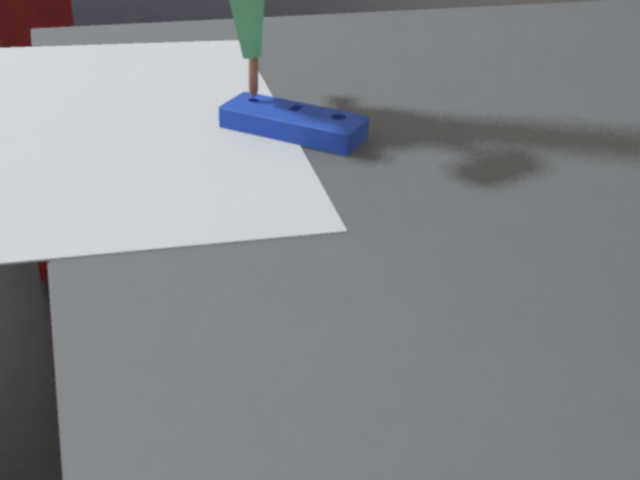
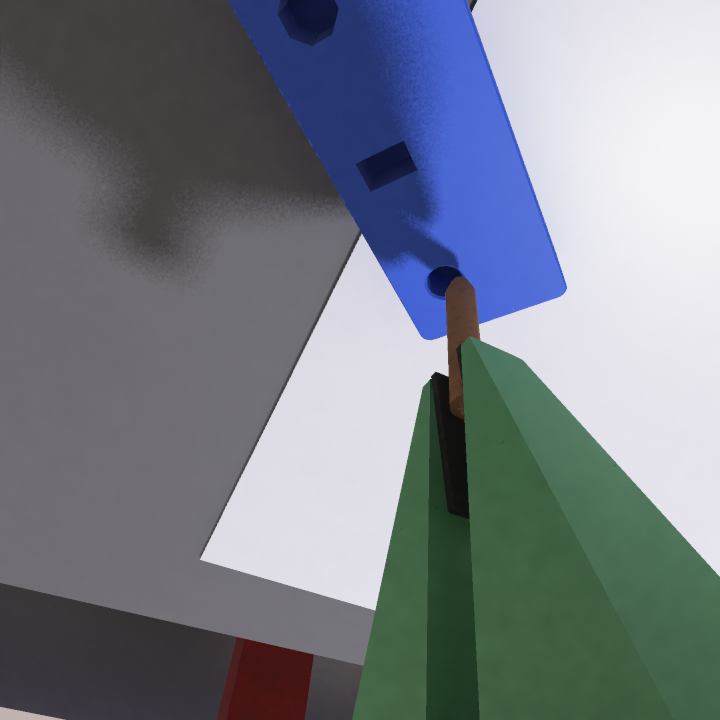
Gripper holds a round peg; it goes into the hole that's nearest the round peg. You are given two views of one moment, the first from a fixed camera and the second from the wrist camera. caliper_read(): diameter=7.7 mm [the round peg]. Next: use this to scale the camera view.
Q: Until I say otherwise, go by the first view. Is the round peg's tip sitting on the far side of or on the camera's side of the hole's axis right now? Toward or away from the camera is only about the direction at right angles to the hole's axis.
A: Camera's side
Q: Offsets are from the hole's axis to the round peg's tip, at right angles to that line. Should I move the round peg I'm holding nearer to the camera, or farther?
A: I should move it farther.
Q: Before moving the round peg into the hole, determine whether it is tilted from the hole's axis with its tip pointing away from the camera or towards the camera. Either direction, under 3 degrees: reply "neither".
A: neither
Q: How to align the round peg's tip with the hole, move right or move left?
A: Right
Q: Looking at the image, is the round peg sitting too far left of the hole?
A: Yes
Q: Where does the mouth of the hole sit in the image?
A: (254, 99)
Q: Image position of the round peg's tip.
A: (253, 95)
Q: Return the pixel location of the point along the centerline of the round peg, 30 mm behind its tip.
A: (253, 59)
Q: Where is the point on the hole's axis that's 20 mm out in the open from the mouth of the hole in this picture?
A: (254, 75)
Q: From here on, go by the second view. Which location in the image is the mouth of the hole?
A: (445, 282)
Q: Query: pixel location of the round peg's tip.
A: (459, 283)
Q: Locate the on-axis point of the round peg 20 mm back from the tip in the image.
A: (463, 330)
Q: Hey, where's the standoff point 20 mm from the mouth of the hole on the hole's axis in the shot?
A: (447, 327)
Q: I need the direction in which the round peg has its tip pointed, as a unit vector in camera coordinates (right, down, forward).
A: [0.09, -0.66, 0.74]
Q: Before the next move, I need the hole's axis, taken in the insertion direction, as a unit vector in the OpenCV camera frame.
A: [0.09, -0.66, 0.75]
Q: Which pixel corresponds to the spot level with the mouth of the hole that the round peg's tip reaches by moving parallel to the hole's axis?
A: (458, 273)
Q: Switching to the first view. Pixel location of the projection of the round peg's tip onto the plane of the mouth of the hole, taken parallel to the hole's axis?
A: (253, 101)
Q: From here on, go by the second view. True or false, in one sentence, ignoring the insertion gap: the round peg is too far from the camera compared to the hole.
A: False, it is not too far from the camera.
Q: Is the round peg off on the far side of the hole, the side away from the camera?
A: No
